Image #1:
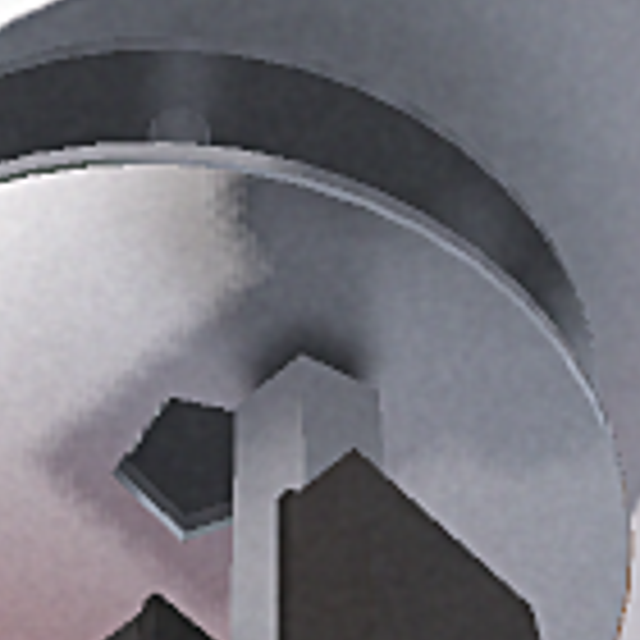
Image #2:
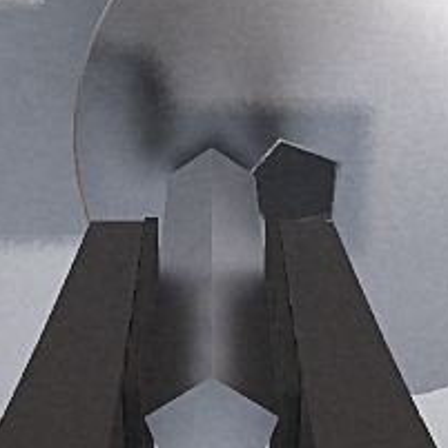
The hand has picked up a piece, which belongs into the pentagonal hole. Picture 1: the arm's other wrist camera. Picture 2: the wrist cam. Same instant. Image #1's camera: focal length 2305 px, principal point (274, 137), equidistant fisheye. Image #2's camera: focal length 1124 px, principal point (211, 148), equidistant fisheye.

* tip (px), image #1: (310, 418)
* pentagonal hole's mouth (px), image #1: (203, 468)
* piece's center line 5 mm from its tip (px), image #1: (311, 454)
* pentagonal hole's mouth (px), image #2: (293, 190)
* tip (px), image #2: (211, 189)
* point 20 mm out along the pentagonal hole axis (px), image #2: (305, 258)
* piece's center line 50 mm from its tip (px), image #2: (211, 416)
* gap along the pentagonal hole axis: 3 mm
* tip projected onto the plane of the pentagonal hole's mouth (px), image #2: (211, 182)
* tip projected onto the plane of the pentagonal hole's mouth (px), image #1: (309, 400)
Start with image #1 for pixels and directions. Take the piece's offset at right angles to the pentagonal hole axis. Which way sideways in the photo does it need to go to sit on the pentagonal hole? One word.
left
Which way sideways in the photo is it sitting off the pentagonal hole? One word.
right
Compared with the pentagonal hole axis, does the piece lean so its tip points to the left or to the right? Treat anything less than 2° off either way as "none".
none
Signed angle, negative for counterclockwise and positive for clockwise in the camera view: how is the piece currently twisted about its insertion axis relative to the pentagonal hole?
15°
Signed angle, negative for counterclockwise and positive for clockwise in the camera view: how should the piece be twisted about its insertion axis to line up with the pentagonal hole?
-15°
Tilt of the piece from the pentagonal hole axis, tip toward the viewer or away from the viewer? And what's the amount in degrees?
0°
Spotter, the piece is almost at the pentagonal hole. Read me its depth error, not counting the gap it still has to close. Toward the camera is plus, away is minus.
+6 mm
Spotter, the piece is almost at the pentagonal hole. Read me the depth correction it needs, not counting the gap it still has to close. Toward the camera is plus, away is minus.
-6 mm
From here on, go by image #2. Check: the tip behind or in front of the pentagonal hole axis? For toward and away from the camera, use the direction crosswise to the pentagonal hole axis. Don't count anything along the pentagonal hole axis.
in front
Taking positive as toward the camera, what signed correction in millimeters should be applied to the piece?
-2 mm
